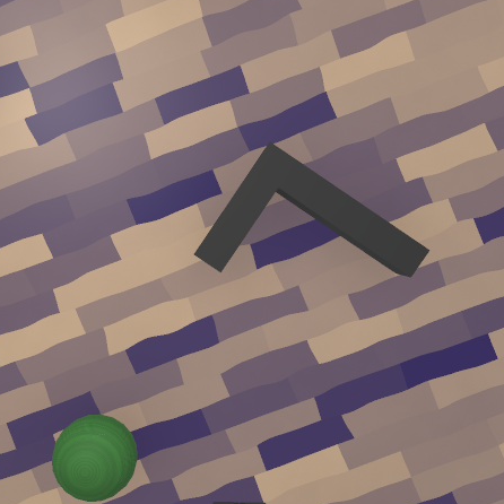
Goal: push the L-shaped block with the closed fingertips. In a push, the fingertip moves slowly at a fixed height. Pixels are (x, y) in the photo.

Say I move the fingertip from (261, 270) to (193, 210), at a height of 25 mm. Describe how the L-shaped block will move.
It slides, and turns clockwise by about 35° (seen from above).
